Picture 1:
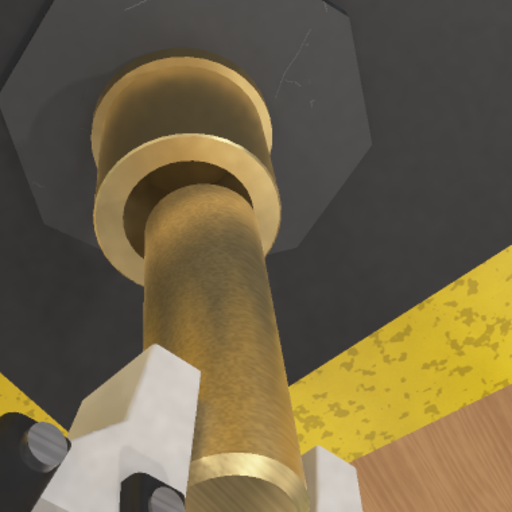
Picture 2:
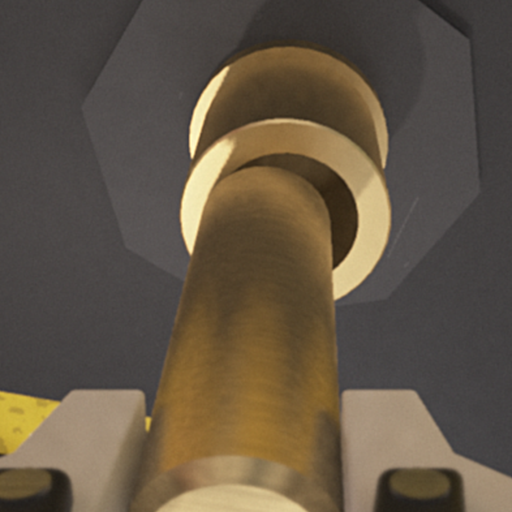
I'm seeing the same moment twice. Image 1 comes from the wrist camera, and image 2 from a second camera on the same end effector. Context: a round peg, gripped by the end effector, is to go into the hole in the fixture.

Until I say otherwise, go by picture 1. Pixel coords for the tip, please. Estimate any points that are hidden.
(202, 228)

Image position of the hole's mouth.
(189, 218)

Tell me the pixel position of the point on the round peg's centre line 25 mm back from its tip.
(208, 308)

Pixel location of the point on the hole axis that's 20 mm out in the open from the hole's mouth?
(193, 278)

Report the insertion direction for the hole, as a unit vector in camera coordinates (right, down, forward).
[-0.18, -0.44, 0.88]

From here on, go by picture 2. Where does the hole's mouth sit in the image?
(285, 222)

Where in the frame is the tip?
(265, 222)

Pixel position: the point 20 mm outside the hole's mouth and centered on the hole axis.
(282, 284)

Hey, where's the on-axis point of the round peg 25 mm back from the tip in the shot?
(258, 302)

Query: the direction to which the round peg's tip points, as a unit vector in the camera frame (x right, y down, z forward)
[0.00, -0.53, 0.85]

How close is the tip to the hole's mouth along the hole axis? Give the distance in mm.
0.2 mm

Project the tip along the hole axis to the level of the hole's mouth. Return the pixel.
(265, 222)

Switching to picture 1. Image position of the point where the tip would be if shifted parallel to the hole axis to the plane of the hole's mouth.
(201, 227)

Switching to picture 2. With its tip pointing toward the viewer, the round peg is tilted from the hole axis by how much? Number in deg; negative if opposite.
0

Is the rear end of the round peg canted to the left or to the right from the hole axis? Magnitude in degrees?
0°

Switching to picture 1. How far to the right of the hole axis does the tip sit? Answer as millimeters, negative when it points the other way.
2.2

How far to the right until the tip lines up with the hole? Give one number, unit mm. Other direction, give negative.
-2.2

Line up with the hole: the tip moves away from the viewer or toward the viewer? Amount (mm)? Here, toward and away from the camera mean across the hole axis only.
2.3 mm toward

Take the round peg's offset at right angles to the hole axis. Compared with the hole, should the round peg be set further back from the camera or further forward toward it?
Further forward
